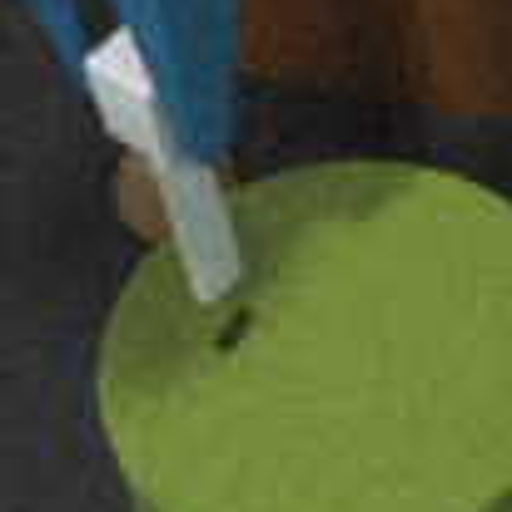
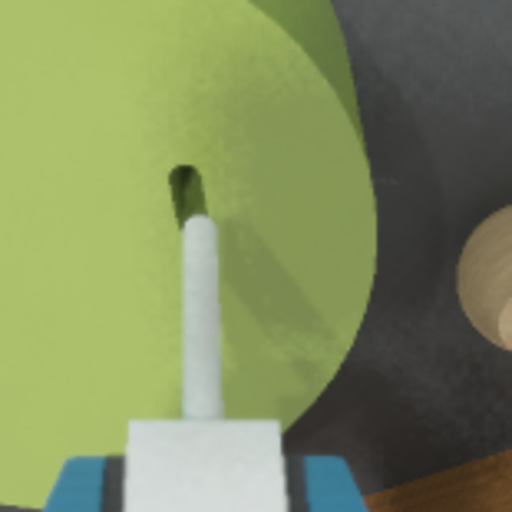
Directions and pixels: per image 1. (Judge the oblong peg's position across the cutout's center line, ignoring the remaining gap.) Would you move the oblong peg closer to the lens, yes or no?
Yes
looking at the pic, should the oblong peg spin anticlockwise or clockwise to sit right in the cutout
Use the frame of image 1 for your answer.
anticlockwise
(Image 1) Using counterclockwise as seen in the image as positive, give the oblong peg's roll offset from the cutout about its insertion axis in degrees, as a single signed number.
-10
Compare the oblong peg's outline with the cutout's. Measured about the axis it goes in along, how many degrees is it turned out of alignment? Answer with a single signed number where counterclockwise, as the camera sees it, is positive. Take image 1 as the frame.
-10 degrees
